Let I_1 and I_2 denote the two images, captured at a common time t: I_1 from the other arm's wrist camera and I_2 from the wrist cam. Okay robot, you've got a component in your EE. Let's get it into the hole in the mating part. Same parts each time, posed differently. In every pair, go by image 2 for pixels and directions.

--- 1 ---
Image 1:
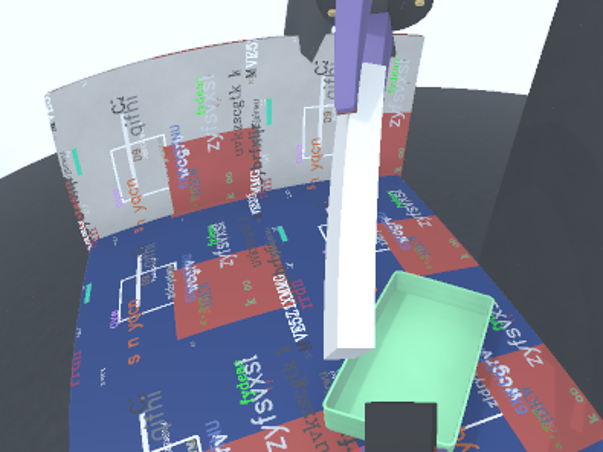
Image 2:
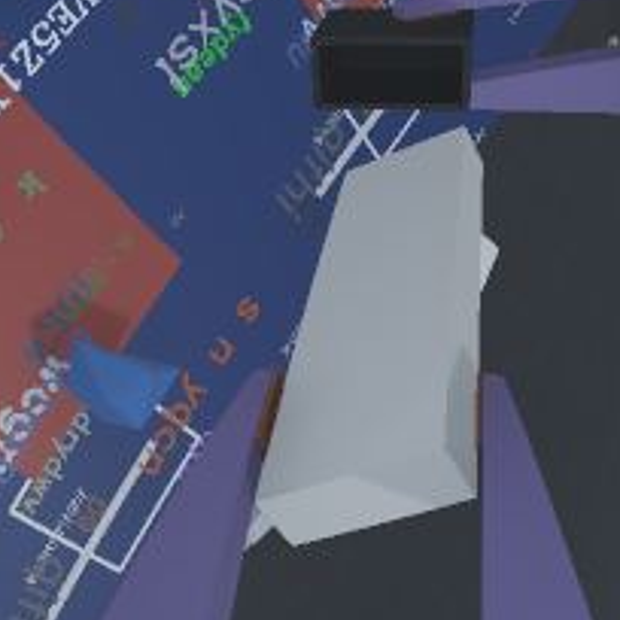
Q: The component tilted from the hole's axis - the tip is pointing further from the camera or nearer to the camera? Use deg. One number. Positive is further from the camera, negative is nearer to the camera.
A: -3

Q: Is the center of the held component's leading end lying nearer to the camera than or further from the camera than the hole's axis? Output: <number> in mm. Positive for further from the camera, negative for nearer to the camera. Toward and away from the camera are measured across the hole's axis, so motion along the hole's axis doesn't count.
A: 17.3

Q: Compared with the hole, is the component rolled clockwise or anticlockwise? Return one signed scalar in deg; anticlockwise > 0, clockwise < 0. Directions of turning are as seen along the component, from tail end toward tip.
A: 24

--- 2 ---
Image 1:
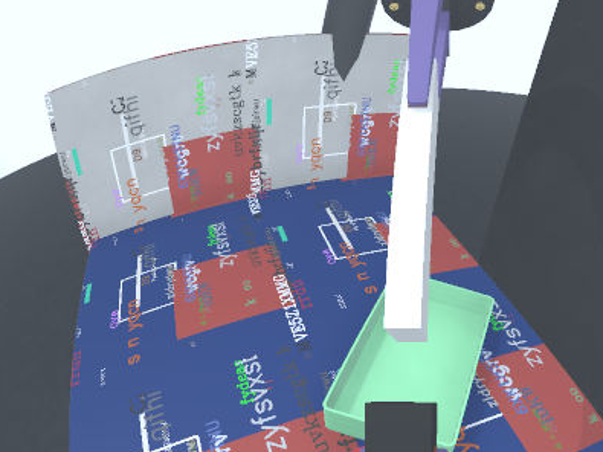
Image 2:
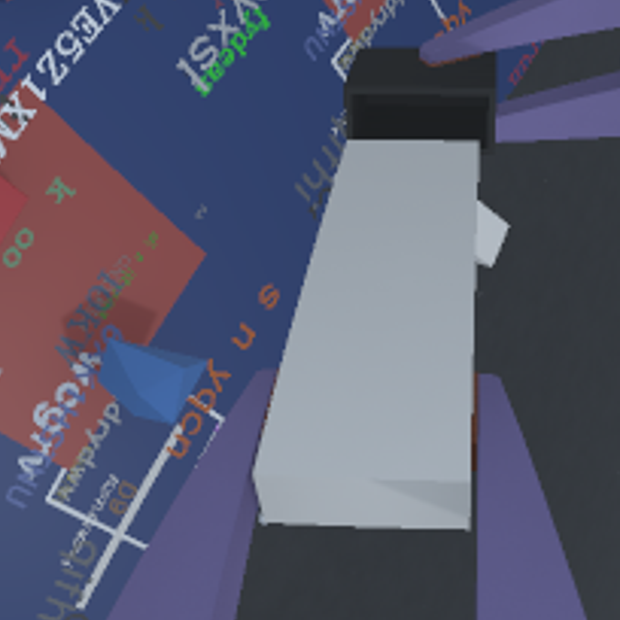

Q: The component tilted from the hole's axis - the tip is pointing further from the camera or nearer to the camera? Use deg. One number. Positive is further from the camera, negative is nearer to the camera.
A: 0

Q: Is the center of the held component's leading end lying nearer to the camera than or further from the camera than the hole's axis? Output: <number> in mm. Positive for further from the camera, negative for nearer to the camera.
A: 0.0

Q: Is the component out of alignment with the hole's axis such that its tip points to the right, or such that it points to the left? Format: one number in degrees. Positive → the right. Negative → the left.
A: 0

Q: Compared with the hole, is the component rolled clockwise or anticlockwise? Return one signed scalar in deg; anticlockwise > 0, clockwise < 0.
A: 0

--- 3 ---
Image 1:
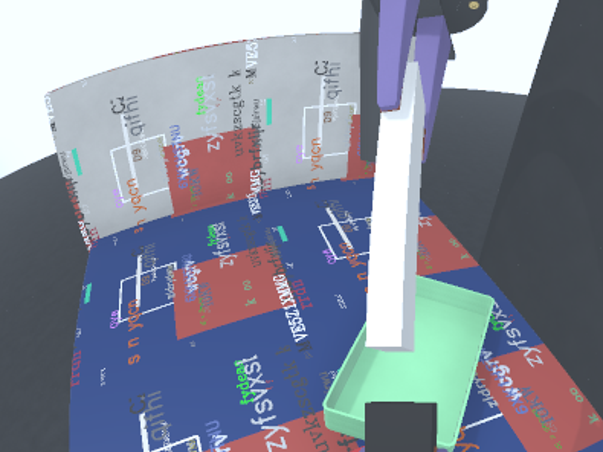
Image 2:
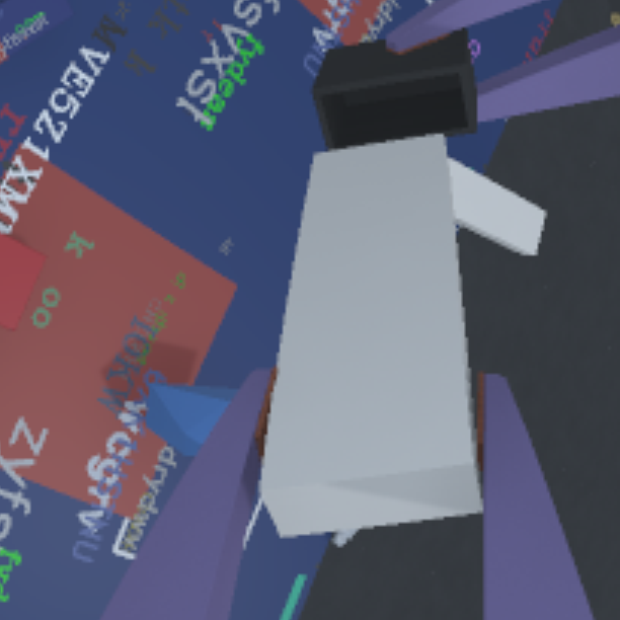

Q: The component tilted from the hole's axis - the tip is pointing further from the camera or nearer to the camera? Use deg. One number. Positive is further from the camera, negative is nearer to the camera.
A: 1

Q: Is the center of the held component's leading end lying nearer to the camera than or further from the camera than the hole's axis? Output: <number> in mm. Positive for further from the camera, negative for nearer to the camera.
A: 6.3

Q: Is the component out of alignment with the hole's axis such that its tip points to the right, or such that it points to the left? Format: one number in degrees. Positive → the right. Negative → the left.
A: -3

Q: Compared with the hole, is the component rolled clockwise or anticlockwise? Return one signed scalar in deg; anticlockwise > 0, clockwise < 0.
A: -2

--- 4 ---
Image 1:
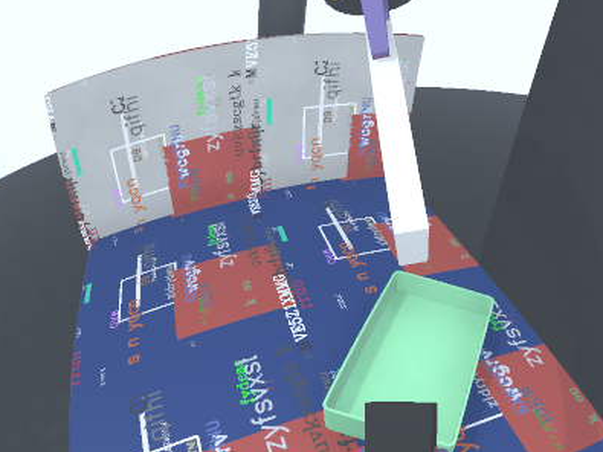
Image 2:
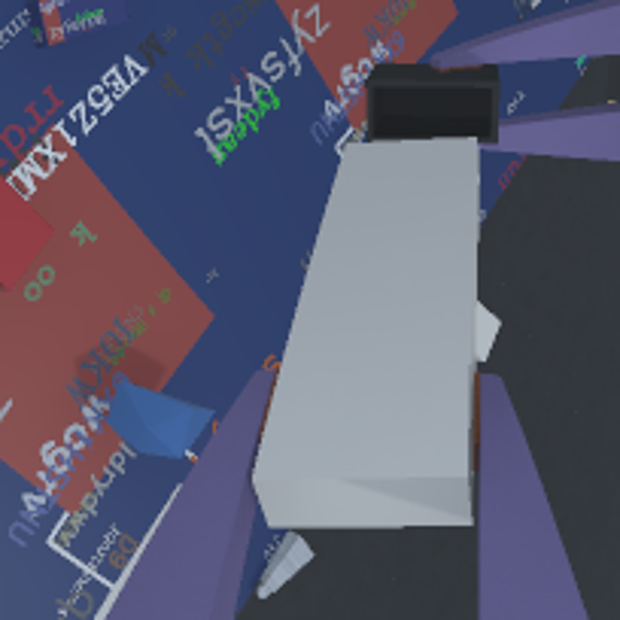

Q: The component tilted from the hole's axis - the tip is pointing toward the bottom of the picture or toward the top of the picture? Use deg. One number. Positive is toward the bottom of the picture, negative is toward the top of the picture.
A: -12

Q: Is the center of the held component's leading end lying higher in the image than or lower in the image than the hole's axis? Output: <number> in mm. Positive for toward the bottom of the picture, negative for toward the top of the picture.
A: -0.2

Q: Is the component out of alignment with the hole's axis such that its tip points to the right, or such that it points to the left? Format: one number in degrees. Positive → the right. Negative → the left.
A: 2

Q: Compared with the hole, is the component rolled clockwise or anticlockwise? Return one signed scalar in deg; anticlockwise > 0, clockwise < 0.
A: 4

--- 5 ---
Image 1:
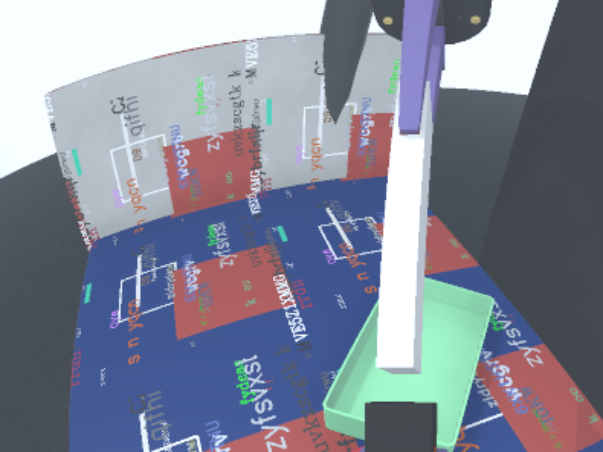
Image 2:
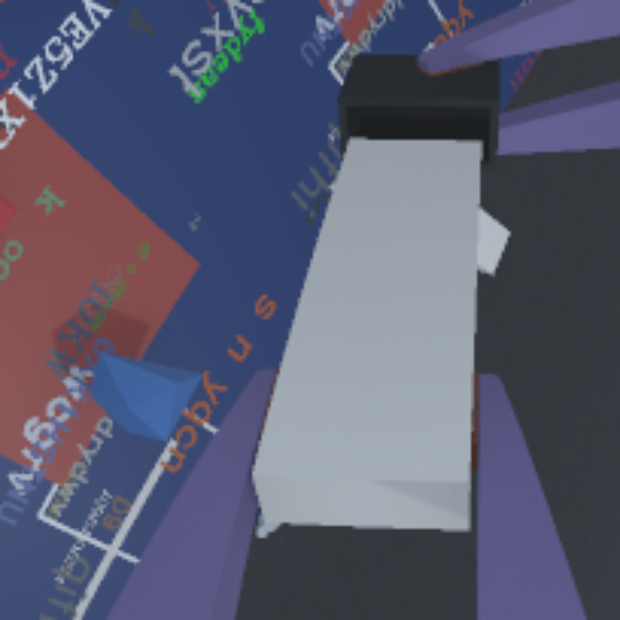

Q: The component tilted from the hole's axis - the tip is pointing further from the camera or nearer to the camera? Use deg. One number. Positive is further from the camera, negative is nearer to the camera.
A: 0

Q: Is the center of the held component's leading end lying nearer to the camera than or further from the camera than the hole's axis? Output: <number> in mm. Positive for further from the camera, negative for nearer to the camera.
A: 1.9

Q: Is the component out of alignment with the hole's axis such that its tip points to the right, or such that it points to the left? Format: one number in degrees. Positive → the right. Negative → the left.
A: 0

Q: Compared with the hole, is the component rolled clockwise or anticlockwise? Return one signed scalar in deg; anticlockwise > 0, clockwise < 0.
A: 0
